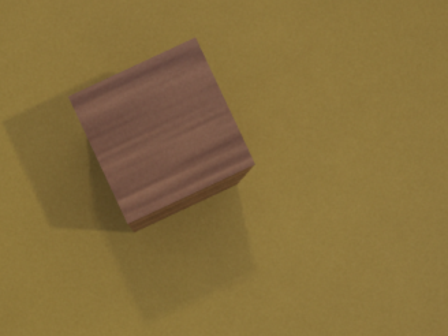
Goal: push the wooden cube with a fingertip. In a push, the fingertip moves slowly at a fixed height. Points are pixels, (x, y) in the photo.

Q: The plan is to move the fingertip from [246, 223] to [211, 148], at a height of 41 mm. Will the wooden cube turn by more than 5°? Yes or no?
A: Yes
